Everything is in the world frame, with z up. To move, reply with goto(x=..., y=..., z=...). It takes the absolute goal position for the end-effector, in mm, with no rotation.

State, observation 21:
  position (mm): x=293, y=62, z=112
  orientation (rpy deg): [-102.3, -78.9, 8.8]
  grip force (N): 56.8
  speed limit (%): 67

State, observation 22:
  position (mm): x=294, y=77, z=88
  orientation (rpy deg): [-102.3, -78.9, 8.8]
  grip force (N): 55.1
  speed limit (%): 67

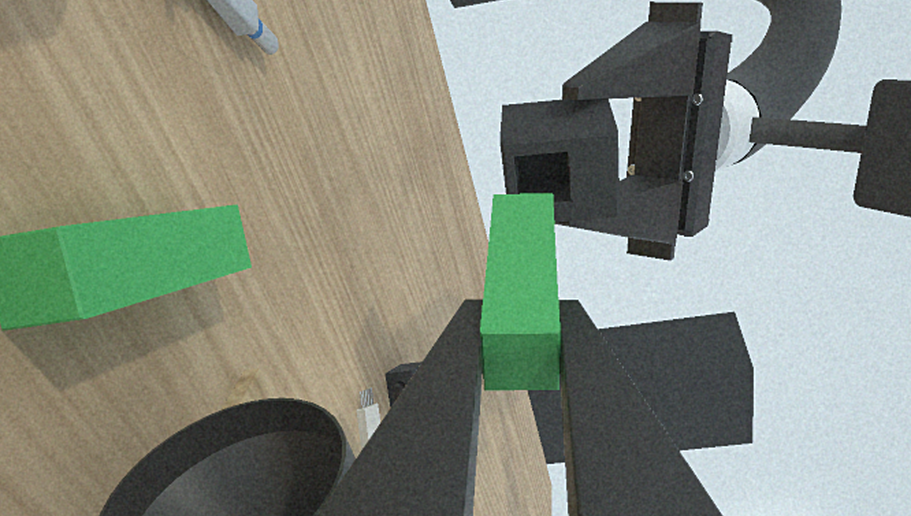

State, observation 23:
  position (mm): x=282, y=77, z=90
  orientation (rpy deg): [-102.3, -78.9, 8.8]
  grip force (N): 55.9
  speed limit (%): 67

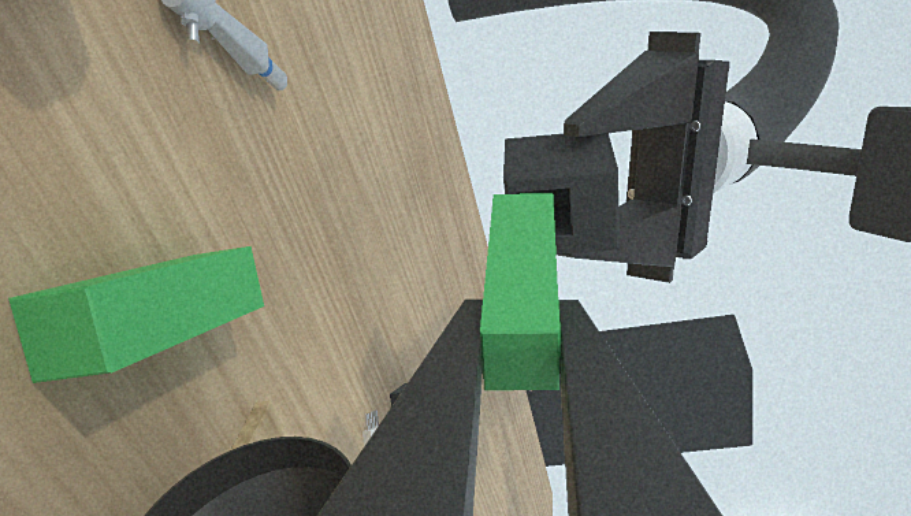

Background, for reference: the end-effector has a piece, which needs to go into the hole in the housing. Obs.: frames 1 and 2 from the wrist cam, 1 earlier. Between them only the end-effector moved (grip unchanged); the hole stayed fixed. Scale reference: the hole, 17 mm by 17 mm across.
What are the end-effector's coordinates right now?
x=282, y=77, z=90
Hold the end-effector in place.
goto(x=282, y=77, z=90)
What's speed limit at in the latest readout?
67%
